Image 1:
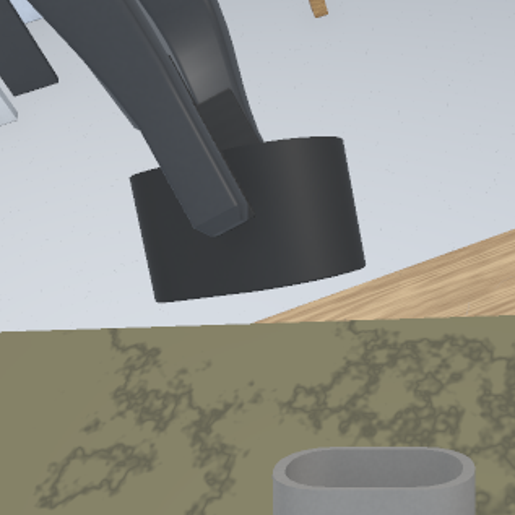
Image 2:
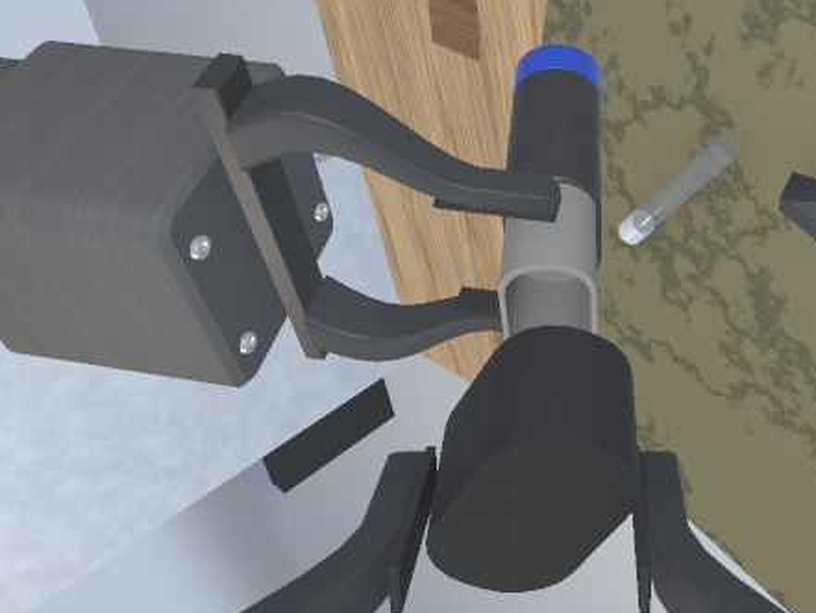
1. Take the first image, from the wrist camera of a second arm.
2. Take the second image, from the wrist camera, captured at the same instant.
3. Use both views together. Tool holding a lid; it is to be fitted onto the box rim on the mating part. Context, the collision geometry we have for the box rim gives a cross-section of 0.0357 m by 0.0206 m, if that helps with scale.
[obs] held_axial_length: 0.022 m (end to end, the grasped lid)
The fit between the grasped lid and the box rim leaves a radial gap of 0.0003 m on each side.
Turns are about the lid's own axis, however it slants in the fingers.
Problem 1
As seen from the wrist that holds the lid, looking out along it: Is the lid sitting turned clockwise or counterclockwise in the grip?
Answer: Clockwise
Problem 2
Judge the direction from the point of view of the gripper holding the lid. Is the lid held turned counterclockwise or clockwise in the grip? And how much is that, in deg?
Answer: Clockwise, 30°
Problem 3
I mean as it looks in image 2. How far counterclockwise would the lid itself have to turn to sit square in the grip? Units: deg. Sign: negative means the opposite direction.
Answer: 30
